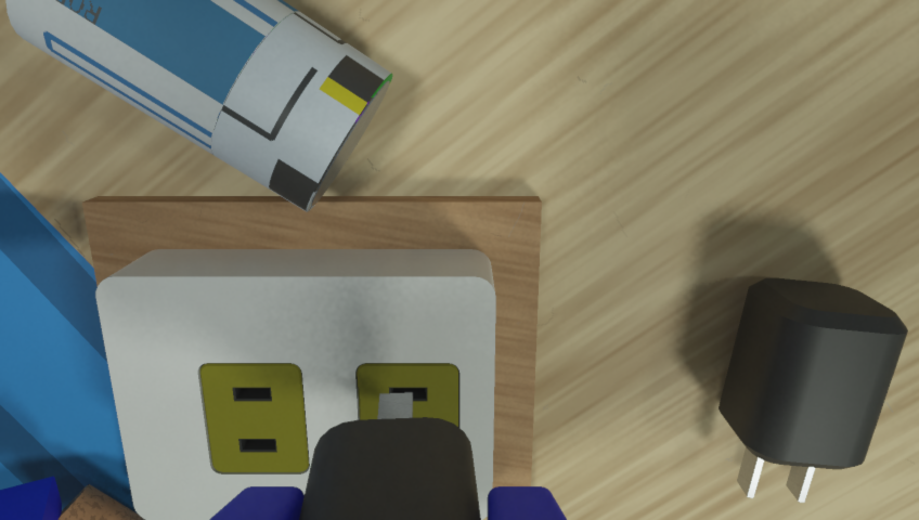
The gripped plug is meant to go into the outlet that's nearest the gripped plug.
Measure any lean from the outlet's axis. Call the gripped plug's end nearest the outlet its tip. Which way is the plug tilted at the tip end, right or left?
Left
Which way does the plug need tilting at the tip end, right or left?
Right
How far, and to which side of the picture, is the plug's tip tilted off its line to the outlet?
5° to the left
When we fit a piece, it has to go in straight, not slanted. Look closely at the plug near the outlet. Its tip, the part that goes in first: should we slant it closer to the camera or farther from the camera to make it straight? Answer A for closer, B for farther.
B
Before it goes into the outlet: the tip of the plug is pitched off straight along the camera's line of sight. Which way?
Toward the lens
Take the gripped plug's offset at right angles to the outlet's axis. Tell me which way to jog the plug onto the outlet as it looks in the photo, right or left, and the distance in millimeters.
Right, 2 millimeters
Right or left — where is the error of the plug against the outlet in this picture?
Left
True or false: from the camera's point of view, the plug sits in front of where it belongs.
True
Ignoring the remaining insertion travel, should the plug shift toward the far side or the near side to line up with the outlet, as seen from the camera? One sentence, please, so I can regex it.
It should shift toward the far side.
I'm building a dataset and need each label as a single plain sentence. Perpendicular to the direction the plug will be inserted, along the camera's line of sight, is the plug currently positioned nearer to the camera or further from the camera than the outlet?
It is positioned nearer to the camera.
